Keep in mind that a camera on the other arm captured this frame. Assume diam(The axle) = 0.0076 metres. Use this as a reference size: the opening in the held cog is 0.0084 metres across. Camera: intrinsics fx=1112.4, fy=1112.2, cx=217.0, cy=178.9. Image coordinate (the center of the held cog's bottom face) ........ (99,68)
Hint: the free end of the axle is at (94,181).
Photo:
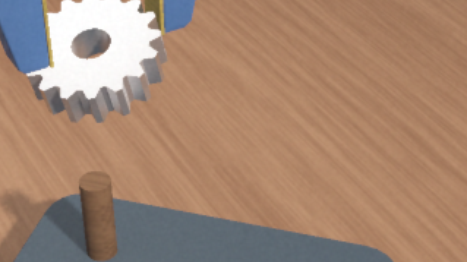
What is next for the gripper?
Swing the held cog's back end 10 deg right and 15 deg farther from the camera, pivoting on its bottom. Move the held cog 3.5 mm left and 9.4 mm farther from the camera. Then guide it straight on.
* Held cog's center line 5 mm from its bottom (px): (94,52)
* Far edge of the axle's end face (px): (93,171)
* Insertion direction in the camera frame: [0.01, 0.78, 0.63]
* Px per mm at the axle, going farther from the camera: 2.7
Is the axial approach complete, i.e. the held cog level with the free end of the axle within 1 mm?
No
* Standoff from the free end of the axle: 37.0 mm
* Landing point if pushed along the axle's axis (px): (112,205)
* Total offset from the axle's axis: 10.0 mm
